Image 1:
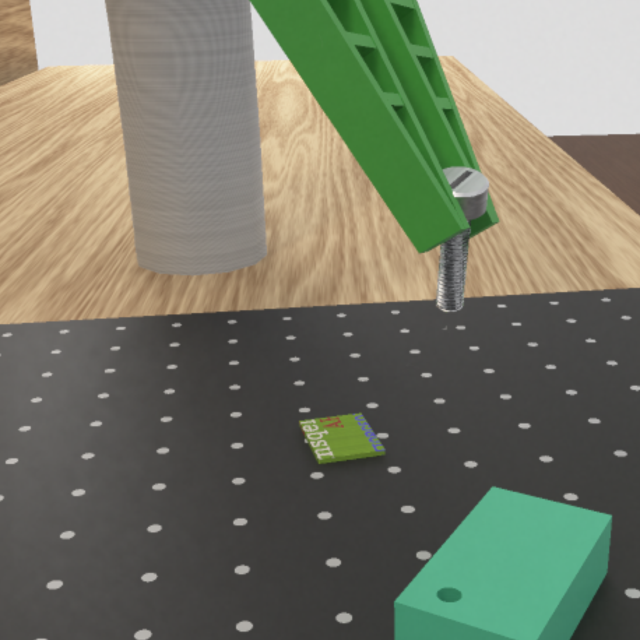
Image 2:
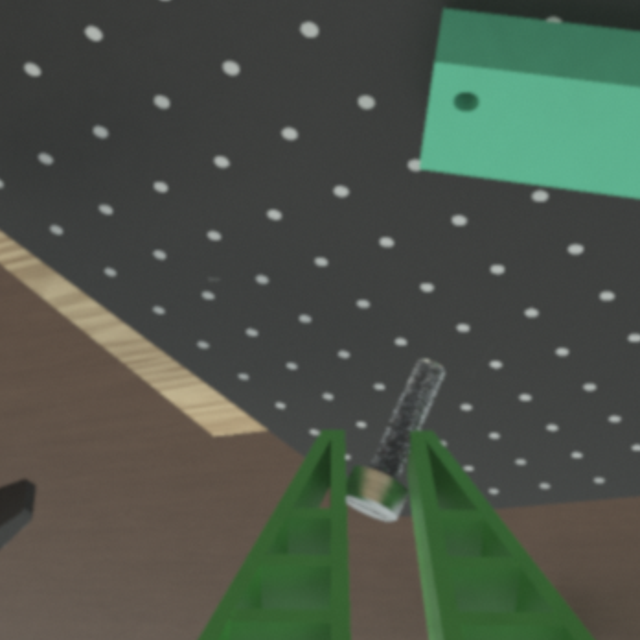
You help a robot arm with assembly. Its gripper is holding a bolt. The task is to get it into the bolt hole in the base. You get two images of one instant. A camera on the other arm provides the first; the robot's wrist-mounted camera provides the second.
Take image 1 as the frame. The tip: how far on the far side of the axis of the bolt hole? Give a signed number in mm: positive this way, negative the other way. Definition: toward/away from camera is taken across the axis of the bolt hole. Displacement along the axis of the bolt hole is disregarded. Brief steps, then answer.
Image 1: tip at [449, 304], bolt hole at [449, 594]
Image 2: tip at [431, 366], bolt hole at [466, 102]
Let g be the gap along the axis, d the offset away from image 1's camera, and s the offset to the right in image 1
s ≈ -1.4 mm
In image 1 it looks 61.4 mm out along the axis: 0.82 g + 0.57 d = 61.4
In image 2 it looks 0.1 mm across the axis (right is positive): 0.94 d + 0.35 s = 0.1
Solving: g = 74.4 mm, d = 0.6 mm
So: +0.6
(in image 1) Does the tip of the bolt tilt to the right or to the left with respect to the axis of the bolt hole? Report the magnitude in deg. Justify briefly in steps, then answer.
Tip at [449, 304]
30 mm back along its center line: [459, 183]
If it were straight, that would be at [452, 166]
The difference has a component of 8.1 px to the right
At about 4.98 px/mm, that's 8.1 / 4.98 = 1.6 mm
Its rear end leans asin(1.6 / 30) = 3° that way, so its tip points to the left
So: left, 3 degrees
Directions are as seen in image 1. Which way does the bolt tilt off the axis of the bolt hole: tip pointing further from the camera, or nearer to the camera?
further
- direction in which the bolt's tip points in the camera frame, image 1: [0.01, 0.77, 0.64]
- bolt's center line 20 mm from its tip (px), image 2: [391, 456]
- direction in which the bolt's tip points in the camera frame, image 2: [0.42, -0.86, 0.29]
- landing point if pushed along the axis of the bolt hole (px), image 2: [467, 97]
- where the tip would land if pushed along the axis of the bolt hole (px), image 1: [443, 593]
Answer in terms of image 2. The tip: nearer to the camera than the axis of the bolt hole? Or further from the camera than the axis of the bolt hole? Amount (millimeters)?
nearer, 1.5 mm
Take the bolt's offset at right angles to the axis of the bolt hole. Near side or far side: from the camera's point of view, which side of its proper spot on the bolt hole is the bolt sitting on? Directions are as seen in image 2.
Near side
